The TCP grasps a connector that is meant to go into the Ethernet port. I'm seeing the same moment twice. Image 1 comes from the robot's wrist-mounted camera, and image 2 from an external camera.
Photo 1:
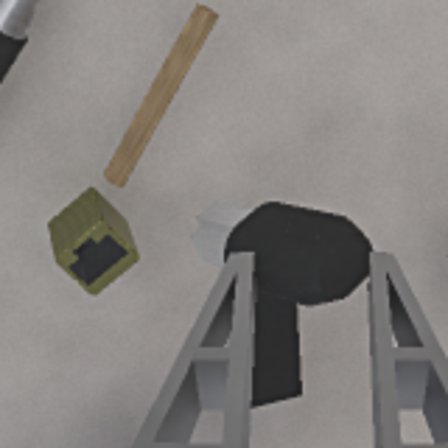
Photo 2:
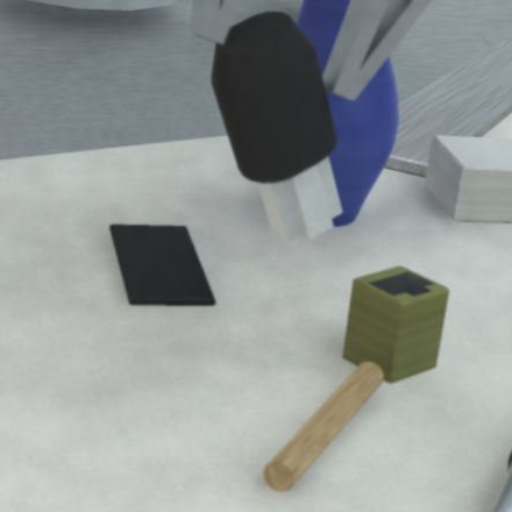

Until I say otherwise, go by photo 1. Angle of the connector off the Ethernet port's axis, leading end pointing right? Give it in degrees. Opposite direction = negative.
-24.6
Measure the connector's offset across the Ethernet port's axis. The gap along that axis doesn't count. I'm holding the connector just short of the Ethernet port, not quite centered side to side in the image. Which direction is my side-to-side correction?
Leftward.
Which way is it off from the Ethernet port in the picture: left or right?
Right
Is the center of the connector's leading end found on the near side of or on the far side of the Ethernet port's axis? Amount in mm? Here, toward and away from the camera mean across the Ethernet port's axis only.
Near side, 6.4 mm
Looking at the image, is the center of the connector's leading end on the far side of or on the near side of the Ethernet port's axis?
Near side
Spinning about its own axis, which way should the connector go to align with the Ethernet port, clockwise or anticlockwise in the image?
It should go anticlockwise.
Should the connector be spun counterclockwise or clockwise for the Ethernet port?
Counterclockwise
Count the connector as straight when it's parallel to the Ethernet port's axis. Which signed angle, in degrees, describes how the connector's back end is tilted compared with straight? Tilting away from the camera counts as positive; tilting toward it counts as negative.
-10.2°
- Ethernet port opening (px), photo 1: x=98, y=260
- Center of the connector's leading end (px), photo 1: x=215, y=231
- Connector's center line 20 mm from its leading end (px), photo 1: x=276, y=247
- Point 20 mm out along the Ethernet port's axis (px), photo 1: x=112, y=309
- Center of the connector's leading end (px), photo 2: x=306, y=220
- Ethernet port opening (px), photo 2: x=401, y=283
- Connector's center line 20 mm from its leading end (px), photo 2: x=281, y=131
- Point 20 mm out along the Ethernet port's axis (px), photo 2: x=416, y=187
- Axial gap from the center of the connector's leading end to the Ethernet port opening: 17.0 mm
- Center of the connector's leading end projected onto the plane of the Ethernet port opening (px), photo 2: x=296, y=305
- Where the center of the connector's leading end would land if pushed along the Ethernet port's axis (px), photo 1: x=196, y=194
